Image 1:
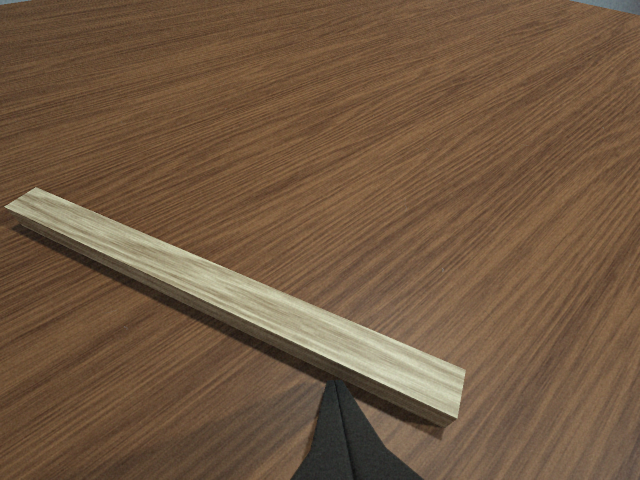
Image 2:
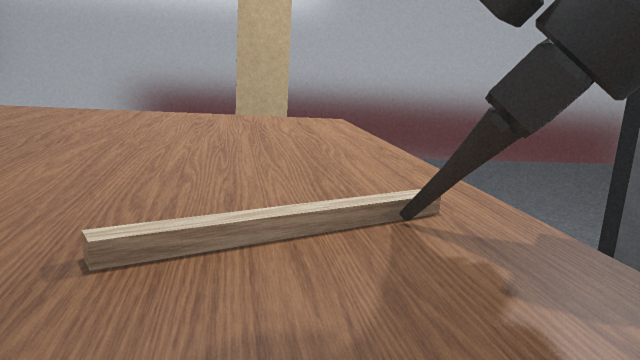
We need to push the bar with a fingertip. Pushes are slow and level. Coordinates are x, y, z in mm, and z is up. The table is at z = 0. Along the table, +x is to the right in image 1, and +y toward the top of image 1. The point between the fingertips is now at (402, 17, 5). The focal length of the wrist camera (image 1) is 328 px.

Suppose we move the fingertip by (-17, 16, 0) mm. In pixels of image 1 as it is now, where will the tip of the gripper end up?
(297, 354)

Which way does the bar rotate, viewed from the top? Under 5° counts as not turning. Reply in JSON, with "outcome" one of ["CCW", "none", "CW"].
{"outcome": "none"}

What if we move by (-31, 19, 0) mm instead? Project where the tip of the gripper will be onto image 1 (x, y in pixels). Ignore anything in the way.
(268, 348)

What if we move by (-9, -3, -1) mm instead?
(314, 397)

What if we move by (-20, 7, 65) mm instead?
(278, 300)
